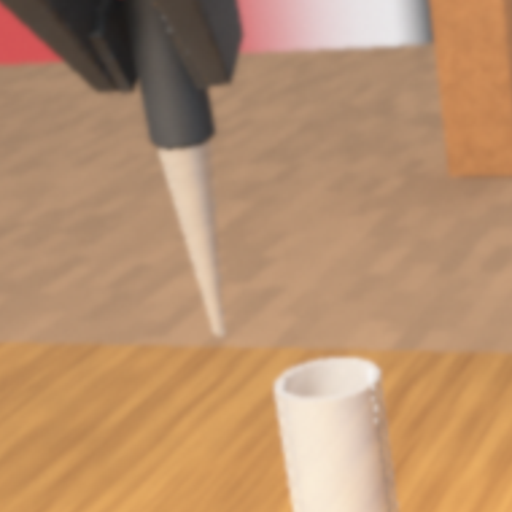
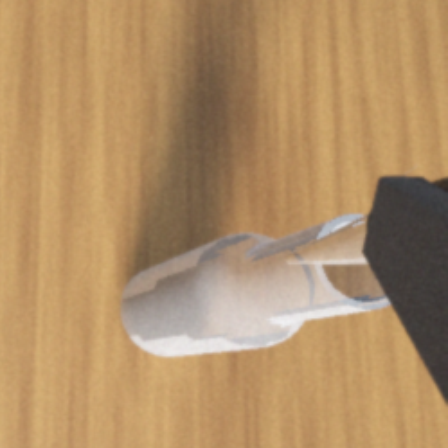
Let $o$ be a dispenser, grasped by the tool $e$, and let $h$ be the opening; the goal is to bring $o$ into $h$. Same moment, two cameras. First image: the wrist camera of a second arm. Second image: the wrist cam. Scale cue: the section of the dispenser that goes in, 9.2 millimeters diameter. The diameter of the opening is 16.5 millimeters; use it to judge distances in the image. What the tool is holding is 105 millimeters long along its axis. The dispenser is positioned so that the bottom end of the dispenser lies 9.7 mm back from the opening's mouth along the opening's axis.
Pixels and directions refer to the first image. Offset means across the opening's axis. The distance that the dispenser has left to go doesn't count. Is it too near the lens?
No
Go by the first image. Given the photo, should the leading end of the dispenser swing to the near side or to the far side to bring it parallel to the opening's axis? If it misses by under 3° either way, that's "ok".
ok
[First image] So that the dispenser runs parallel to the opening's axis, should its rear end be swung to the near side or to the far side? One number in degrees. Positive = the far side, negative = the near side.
1
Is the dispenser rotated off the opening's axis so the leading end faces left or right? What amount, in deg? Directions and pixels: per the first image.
right, 1°
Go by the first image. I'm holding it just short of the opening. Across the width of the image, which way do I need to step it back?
To the right.
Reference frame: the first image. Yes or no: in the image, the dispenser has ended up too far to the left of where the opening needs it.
Yes
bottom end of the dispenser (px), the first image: (219, 333)
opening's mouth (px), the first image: (327, 379)
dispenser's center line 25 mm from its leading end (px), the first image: (195, 204)
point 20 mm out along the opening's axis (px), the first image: (312, 276)
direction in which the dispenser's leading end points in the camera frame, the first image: [0.12, 0.92, 0.37]
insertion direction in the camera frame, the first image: [0.11, 0.93, 0.34]
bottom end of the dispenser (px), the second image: (289, 259)
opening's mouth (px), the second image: (361, 261)
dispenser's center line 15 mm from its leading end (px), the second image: (329, 249)
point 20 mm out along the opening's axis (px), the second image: (421, 246)
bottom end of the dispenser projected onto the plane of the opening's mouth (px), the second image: (267, 265)
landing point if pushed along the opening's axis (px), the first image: (227, 382)
